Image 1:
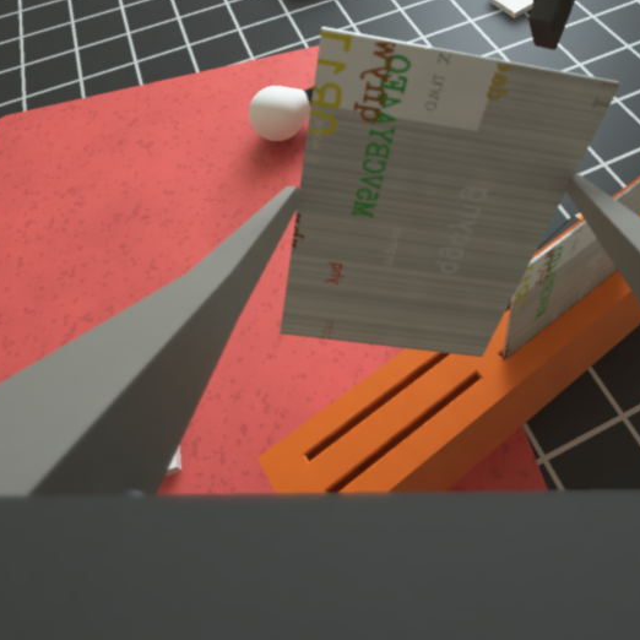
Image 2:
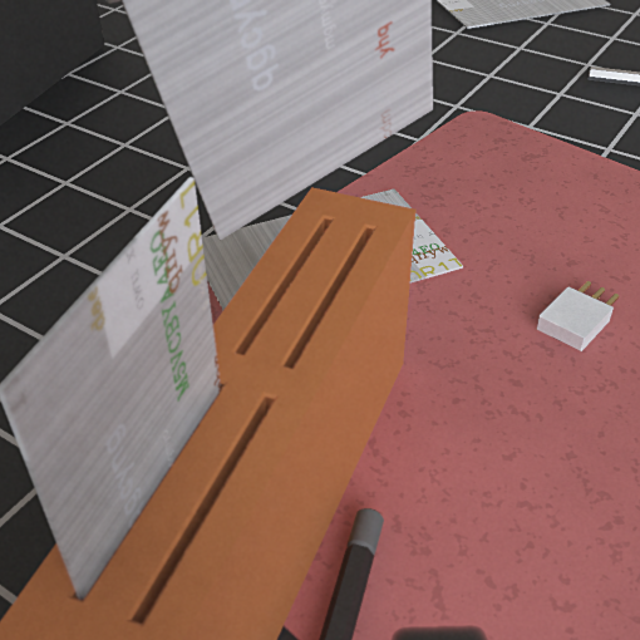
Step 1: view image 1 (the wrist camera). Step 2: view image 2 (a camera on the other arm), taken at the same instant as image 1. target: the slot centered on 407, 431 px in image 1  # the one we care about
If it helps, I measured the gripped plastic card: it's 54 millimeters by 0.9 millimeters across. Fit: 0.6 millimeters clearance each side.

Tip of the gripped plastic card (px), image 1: [383, 344]
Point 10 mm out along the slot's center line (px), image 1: [405, 420]
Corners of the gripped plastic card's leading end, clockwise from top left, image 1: [285, 332], [476, 354], [477, 357], [285, 334]
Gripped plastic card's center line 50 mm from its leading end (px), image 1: [427, 206]
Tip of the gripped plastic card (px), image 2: [327, 172]
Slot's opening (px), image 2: [287, 278]
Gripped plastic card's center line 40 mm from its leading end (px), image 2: [298, 20]
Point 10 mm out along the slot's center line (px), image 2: [286, 245]
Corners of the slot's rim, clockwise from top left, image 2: [324, 216], [331, 218], [243, 352], [234, 350]
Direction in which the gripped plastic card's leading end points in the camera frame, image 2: [0.15, 0.47, 0.87]
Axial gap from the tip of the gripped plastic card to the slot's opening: 34.8 mm
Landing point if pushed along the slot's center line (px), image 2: [328, 298]
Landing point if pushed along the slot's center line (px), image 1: [393, 391]
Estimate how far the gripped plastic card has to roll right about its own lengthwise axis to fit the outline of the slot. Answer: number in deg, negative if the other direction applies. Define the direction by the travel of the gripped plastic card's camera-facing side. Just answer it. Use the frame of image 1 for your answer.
36
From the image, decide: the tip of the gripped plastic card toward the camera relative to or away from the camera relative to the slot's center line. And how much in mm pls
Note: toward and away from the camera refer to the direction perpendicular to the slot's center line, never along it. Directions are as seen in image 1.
Away, 12.4 mm
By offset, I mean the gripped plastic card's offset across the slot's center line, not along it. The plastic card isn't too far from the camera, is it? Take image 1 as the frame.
Yes, it is.
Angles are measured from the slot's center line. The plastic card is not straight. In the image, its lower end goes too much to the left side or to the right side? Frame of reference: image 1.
left
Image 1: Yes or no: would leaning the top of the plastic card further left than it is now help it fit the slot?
yes
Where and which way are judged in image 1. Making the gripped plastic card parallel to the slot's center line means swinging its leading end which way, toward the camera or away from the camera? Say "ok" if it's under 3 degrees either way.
Away
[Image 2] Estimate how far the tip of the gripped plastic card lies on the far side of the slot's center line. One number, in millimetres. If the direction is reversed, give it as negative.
-7.9
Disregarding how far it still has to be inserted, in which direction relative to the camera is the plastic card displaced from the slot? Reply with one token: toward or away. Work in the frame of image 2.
toward
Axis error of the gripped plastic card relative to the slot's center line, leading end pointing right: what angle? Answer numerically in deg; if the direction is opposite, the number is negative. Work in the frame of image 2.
8
